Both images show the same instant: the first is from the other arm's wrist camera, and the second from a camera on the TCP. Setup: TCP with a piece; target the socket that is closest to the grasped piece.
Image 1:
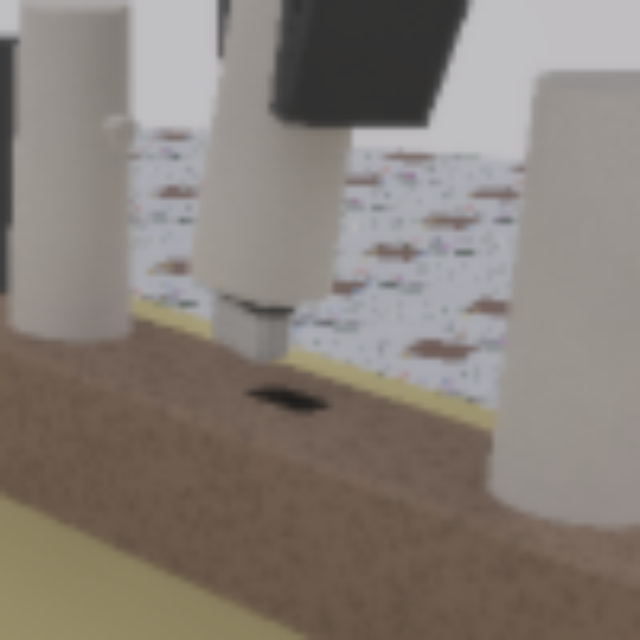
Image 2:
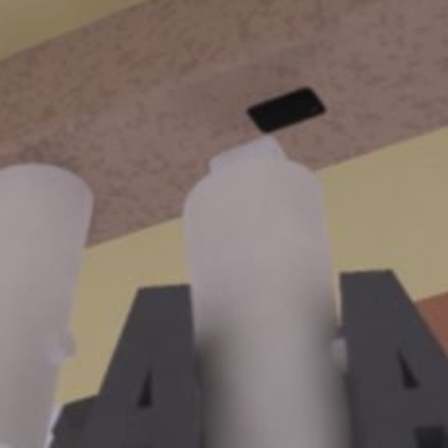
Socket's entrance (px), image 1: (288,399)
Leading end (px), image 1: (248,345)
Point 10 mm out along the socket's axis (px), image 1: (294,292)
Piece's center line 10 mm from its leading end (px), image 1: (264,242)
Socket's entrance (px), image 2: (286,110)
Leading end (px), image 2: (248,158)
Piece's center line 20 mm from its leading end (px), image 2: (264,312)
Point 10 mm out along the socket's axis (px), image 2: (285,184)
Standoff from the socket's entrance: 4.1 mm
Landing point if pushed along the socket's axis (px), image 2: (249,129)
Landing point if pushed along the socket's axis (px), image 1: (246,388)
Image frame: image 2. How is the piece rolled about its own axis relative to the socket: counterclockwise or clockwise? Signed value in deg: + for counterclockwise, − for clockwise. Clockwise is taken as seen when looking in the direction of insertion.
-4
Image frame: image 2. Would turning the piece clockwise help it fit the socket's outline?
No.
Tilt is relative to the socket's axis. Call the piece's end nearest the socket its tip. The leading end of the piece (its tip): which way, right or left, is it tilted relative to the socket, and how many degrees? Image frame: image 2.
Left, 6°
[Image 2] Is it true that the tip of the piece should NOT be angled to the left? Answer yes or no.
yes
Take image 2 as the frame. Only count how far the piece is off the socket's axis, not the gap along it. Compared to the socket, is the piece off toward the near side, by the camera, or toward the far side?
Toward the far side, 2.9 mm.
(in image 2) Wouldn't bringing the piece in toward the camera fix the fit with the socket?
Yes
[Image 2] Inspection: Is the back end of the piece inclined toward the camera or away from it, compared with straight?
The back end is inclined 4° toward the camera.
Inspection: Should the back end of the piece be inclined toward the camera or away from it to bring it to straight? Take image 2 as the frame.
The back end should be inclined 4° away from the camera.
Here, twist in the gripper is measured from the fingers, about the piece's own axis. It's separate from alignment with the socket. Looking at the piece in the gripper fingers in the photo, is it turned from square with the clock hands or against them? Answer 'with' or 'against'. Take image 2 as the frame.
against
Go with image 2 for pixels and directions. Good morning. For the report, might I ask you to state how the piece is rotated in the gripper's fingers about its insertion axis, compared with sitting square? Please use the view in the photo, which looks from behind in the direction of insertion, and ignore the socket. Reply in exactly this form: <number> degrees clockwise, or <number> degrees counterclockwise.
23 degrees counterclockwise
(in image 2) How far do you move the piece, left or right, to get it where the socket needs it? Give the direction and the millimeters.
3.7 mm right
